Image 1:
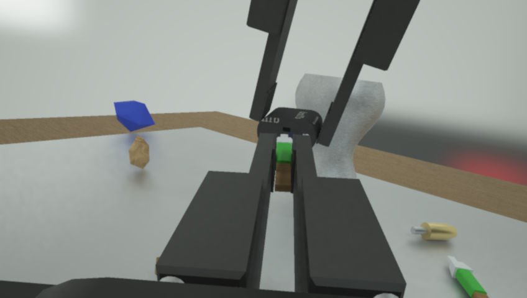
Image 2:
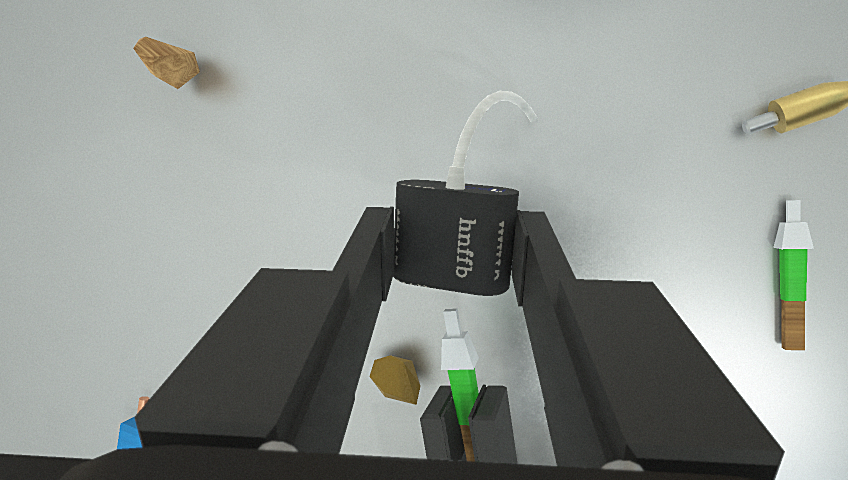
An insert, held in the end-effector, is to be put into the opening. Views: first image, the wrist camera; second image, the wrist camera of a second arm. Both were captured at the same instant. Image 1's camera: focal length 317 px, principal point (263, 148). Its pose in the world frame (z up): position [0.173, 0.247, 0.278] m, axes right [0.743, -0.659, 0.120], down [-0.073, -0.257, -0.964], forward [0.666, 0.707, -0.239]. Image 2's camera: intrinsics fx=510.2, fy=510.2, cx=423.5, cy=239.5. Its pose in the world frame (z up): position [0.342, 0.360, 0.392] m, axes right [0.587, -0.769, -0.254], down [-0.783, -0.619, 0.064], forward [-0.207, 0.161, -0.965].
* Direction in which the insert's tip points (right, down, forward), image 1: [0.07, -0.41, 0.91]
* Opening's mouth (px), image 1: (286, 129)
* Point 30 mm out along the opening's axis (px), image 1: (272, 146)
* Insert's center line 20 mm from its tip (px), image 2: (461, 370)
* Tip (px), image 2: (450, 310)

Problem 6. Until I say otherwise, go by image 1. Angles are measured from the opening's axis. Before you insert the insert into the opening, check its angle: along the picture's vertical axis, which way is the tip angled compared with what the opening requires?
Up

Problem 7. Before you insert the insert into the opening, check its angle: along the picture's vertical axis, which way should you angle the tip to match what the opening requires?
Down

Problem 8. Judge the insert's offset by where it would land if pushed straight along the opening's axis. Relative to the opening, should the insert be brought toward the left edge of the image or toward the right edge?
It should be brought toward the left edge.

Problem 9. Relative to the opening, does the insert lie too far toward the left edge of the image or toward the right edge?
It lies too far toward the right edge.

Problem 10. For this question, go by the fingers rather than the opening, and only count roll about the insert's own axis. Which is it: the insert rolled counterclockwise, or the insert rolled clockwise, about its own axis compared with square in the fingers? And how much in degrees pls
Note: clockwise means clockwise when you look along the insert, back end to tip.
Unclear from this view: somewhere between 9° clockwise and 27° counterclockwise. A closer look or another angle would help.
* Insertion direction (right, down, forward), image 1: [0.30, -0.34, 0.89]
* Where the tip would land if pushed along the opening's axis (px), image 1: (287, 131)

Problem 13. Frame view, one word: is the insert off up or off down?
down

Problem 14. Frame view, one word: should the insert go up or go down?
up
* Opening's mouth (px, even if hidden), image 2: (448, 284)
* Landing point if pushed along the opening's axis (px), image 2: (452, 283)
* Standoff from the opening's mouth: 8.2 mm
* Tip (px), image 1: (284, 135)

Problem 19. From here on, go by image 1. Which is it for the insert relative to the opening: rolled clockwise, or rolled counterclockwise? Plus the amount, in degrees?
Hard to tell from this view: somewhere between 23° clockwise and 12° counterclockwise. I'd look again from closer, or from another side.
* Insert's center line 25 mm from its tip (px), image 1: (283, 155)

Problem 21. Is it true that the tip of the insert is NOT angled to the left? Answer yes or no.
no

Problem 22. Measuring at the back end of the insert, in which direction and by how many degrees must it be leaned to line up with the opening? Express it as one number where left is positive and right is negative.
+13°
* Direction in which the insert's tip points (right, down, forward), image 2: [-0.18, -0.96, -0.21]
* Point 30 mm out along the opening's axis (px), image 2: (441, 377)
